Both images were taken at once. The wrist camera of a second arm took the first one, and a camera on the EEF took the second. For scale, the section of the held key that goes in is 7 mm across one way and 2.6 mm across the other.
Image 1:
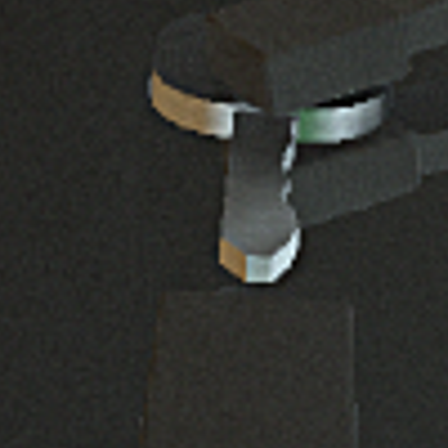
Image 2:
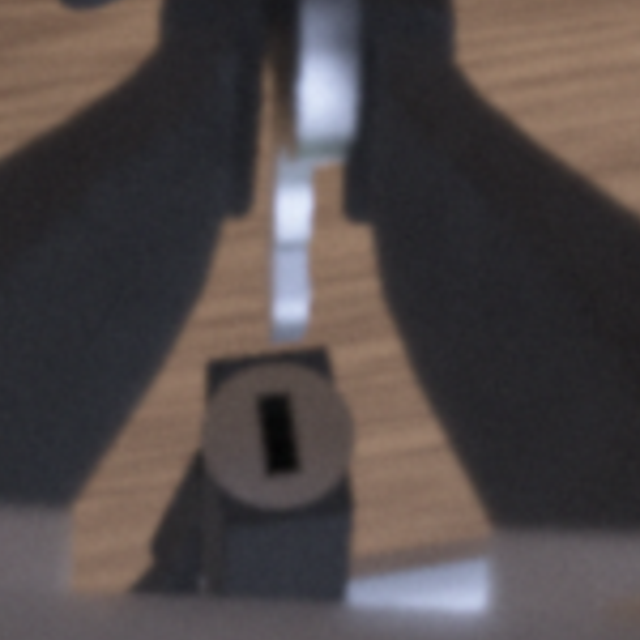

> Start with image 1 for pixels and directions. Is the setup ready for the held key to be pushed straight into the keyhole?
Yes. It's lined up and straight, so push it straight in.

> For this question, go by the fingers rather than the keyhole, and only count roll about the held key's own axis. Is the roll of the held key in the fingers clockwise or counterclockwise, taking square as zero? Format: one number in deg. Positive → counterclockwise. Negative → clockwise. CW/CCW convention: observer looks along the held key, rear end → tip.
10

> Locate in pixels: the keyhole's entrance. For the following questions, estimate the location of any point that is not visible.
[253, 354]

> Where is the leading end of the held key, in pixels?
[258, 269]

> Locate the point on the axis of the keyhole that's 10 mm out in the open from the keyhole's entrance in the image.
[257, 292]

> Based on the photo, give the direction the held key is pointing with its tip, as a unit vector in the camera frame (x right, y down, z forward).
[-0.02, 0.40, -0.92]

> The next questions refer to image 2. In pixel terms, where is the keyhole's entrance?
[278, 433]

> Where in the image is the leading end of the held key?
[283, 330]

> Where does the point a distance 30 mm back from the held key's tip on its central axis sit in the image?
[296, 72]

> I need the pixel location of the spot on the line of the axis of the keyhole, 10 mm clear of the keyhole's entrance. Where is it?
[281, 360]

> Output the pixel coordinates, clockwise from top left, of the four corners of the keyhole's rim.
[254, 395], [290, 391], [302, 473], [265, 477]

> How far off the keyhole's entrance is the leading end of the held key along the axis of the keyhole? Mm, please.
13.9 mm

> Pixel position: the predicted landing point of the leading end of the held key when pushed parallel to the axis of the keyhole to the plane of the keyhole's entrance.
[278, 433]

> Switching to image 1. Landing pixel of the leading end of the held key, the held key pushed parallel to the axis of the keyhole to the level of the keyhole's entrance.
[253, 355]
